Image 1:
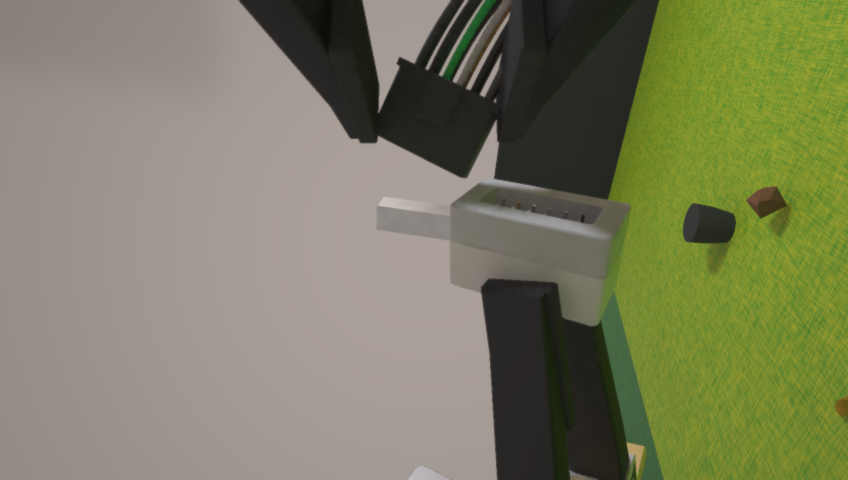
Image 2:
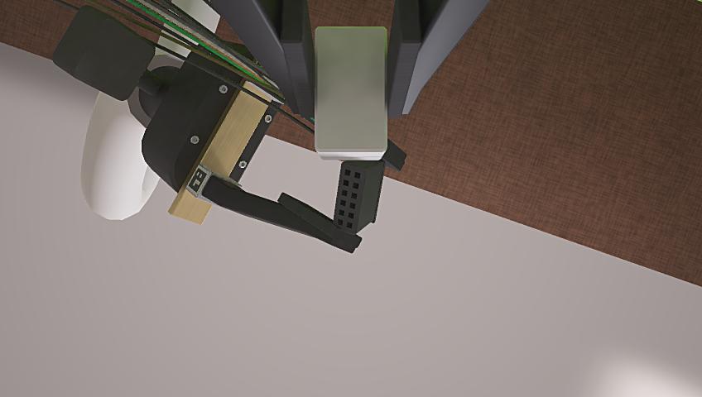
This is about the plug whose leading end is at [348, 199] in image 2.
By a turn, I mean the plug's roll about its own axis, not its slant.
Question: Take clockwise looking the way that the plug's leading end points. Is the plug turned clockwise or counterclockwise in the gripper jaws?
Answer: Clockwise

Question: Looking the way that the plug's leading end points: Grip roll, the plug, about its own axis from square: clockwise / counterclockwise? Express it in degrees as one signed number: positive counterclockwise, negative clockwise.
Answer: -12

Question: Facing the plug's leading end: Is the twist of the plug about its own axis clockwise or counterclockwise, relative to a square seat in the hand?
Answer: Counterclockwise
